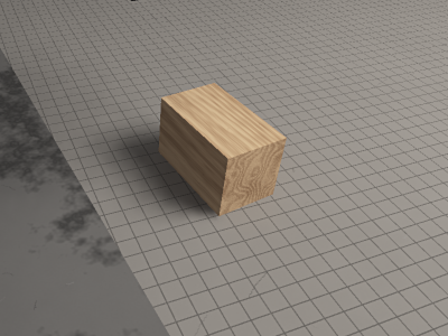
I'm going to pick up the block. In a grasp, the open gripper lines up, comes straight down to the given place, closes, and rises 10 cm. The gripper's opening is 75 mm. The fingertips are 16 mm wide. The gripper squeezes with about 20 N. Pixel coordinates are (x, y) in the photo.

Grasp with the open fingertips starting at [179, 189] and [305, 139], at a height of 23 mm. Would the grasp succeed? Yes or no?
Yes
